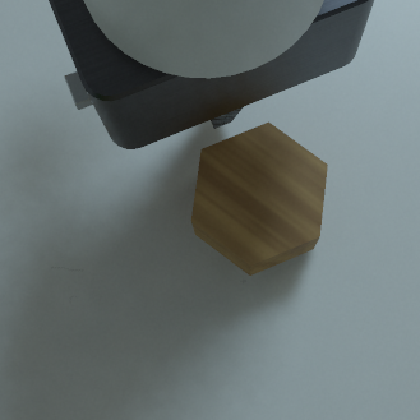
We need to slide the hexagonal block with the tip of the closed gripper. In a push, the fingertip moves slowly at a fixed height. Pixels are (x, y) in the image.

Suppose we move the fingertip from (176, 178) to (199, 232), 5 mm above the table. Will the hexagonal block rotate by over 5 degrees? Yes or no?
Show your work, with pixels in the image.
In the image, it goes mostly down.
The center of mass is at (259, 200). Projected to the push's height, it's at (258, 206).
The push's line passes left of the center of mass.
Pushing down, left of the center of mass, turns it counterclockwise.
Answer: Yes
